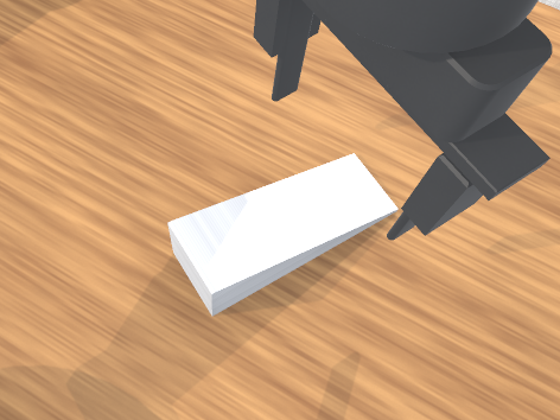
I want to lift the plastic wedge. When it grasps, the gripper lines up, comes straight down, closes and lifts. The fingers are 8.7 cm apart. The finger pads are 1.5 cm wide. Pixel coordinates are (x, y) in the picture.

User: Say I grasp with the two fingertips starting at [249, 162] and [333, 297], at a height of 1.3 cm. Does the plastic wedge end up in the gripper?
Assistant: Yes
